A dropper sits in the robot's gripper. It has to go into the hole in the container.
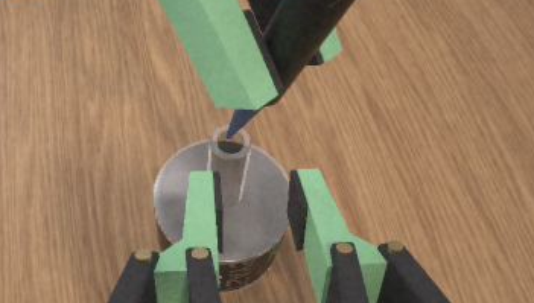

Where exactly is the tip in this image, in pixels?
(228, 136)
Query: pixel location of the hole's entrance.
(230, 141)
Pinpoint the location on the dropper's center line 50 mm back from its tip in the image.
(273, 66)
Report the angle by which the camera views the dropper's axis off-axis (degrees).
27°
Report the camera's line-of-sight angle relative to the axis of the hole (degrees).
34°
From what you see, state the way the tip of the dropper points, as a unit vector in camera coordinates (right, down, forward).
[-0.20, 0.26, 0.94]
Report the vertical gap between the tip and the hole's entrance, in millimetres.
4.6 mm
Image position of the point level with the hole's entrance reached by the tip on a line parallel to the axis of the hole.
(227, 144)
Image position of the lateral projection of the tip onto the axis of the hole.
(231, 134)
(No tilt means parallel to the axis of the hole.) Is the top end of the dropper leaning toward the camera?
Yes
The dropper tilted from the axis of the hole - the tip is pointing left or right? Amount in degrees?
left, 12°
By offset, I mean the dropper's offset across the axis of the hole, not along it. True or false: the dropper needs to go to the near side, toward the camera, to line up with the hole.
False
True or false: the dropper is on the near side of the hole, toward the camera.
True
